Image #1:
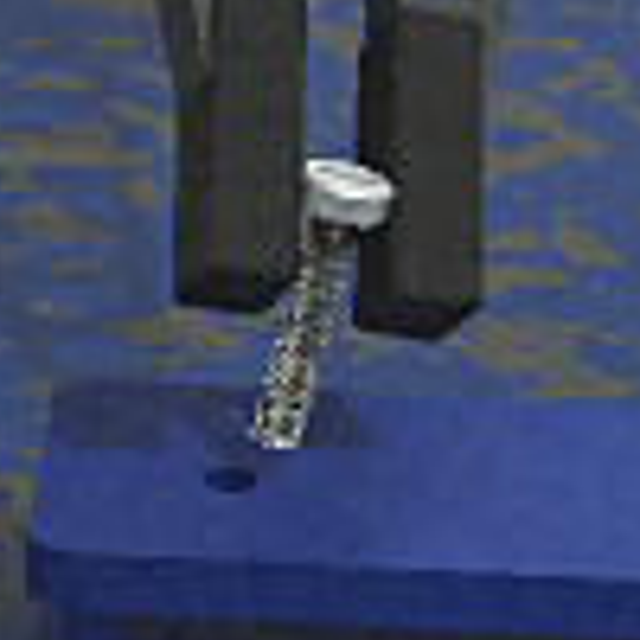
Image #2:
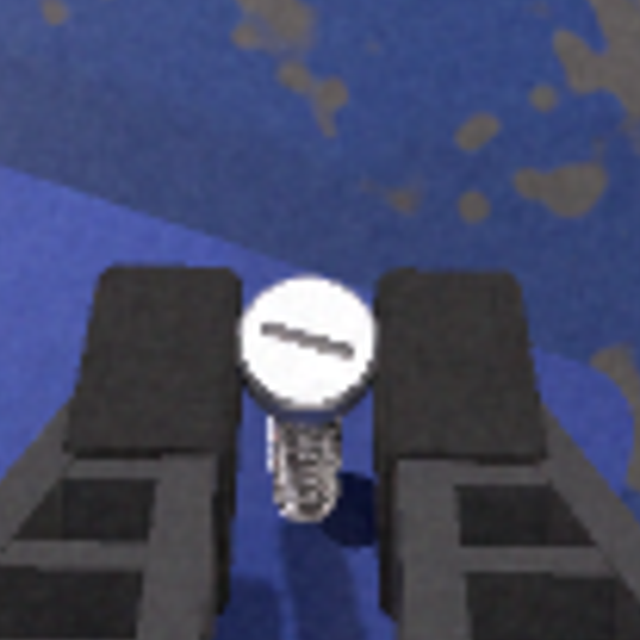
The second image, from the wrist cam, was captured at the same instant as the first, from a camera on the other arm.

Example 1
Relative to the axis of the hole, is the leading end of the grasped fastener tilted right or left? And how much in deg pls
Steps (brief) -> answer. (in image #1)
Leading end at (274, 439)
20 mm back along its center line: (336, 216)
If it were straight, that would be at (286, 213)
The difference has a component of 50.6 px right
At about 12.58 px/mm, that's 50.6 / 12.58 = 4.0 mm
Its top leans asin(4.0 / 20) = 12° that way, so its leading end points left
=> Left, 12°
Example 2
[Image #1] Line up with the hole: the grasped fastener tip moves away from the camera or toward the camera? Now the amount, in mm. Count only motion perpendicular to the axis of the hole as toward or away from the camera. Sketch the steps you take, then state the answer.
Image #1: leading end at (274, 439), hole at (230, 479)
Image #2: leading end at (305, 491), hole at (353, 510)
Let g be the gap along the axis, d the offset away from image #1's camera, and s the offset to the right in image #1
s ≈ 3.5 mm
In image #1 it looks 3.4 mm out along the axis: 0.89 g + 0.45 d = 3.4
In image #2 it looks -0.7 mm out along the axis: 0.39 g - 0.87 d - 0.29 s = -0.7
Solving: g = 3.3 mm, d = 1.1 mm
=> Toward, 1.1 mm
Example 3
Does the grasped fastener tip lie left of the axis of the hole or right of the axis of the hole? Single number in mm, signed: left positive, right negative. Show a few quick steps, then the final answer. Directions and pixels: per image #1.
Leading end at (274, 439), hole at (230, 479)
Gap along the axis ≈ 3.2 mm
Pushed straight in, it lands at (272, 475)
Its miss has a component of 42.2 px right
Scale that way ≈ 12.14 px/mm
Offset = 42.2 / 12.14 = 3.5 mm
=> -3.5
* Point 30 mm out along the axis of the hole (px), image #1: (245, 135)
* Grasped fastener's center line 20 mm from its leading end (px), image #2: (307, 365)
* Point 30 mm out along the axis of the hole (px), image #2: (481, 327)
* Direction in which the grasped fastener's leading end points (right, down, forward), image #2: [-0.02, 0.48, 0.88]
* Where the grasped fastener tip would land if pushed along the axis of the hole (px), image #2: (294, 509)
